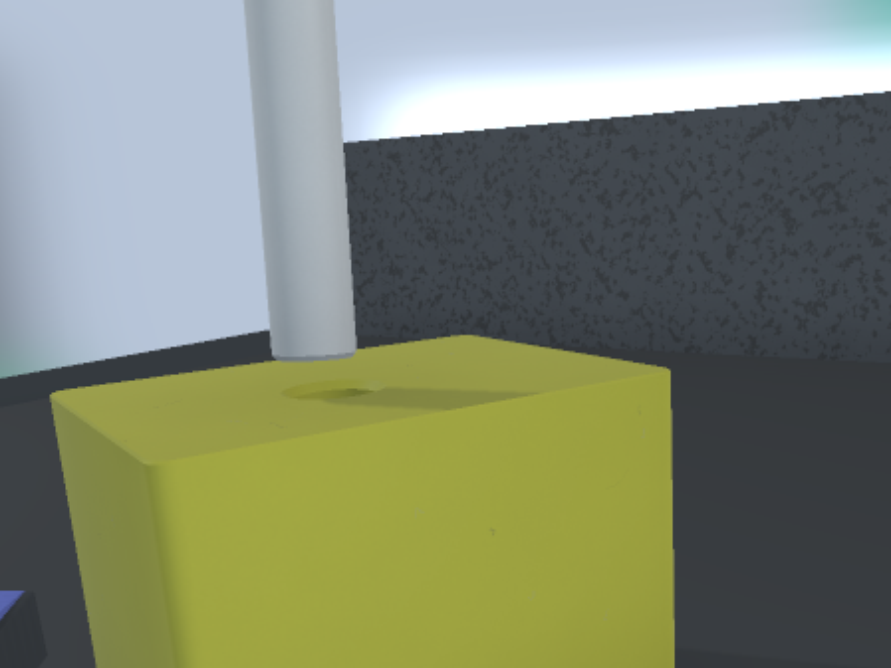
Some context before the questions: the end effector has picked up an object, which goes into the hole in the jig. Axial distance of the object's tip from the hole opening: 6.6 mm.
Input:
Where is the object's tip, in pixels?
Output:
[315, 358]

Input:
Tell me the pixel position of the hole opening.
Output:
[333, 388]

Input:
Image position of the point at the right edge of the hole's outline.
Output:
[377, 385]

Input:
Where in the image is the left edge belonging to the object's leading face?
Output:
[276, 359]

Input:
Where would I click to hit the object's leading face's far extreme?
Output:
[314, 355]

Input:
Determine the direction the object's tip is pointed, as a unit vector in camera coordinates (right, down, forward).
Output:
[0.04, 0.98, 0.19]

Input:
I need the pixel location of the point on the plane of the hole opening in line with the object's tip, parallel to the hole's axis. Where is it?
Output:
[318, 393]

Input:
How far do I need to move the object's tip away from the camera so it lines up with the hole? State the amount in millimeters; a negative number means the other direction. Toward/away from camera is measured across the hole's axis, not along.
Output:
3.2

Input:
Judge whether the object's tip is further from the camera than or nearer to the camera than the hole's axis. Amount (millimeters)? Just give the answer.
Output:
nearer, 3.2 mm

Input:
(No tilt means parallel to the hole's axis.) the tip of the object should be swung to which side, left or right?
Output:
right

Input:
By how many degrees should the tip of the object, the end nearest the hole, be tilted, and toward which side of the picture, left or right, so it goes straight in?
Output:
2° to the right

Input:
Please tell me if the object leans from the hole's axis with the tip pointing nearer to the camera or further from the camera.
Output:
nearer
